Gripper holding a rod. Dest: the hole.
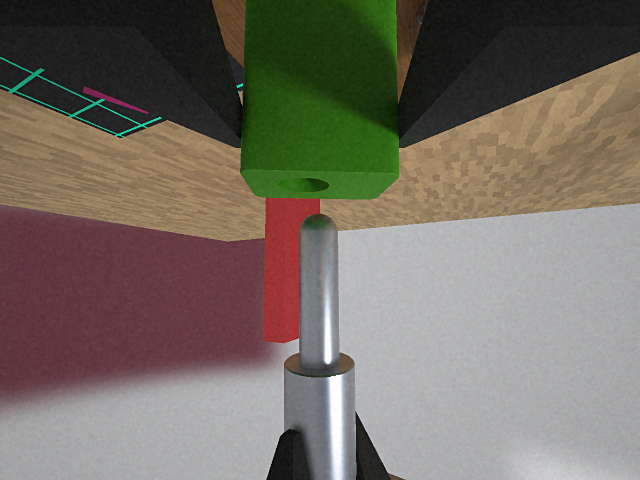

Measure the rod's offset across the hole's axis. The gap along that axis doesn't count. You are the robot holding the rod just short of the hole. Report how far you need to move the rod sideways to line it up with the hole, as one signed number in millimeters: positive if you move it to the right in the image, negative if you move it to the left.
-5.1 mm
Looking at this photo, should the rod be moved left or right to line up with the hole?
It should be moved left.
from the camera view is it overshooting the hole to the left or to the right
to the right
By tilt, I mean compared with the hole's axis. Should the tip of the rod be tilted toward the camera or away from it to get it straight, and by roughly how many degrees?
Away from the camera, 3°
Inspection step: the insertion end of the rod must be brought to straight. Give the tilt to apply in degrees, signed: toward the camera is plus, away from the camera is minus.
-3°
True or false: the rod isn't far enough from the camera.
False
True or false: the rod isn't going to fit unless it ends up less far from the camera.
True
